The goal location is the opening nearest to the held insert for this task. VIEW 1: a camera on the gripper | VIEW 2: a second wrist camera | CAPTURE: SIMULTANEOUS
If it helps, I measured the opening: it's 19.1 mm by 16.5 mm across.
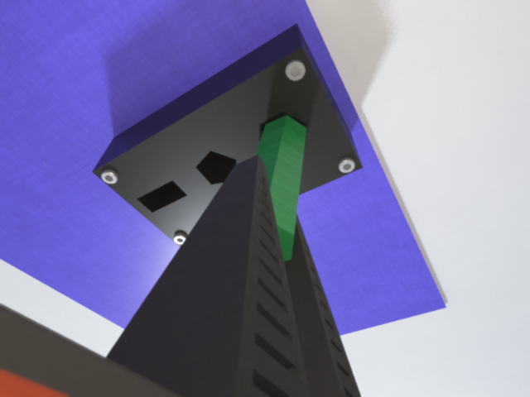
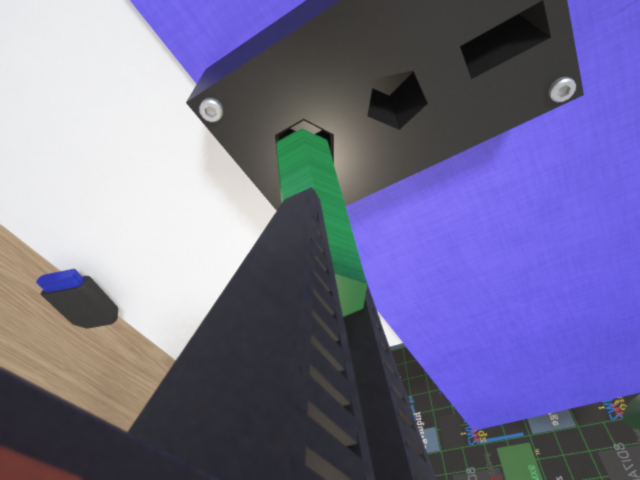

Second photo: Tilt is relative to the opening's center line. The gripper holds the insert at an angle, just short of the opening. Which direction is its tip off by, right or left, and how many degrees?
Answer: Left, 8 degrees
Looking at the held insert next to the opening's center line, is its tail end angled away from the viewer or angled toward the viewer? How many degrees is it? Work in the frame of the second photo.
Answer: away, 2°
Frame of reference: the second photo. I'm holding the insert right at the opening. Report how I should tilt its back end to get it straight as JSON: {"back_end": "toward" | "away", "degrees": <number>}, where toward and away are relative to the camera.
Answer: {"back_end": "toward", "degrees": 2}
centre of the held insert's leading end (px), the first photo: (285, 136)
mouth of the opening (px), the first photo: (282, 136)
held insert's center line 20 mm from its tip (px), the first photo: (279, 164)
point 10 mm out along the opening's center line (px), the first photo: (283, 150)
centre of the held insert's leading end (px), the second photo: (301, 154)
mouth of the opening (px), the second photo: (305, 149)
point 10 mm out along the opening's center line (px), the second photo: (303, 166)
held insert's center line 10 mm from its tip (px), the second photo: (305, 172)
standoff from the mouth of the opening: 1 mm
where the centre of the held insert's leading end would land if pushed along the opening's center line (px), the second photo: (302, 151)
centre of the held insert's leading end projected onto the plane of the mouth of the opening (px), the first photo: (285, 134)
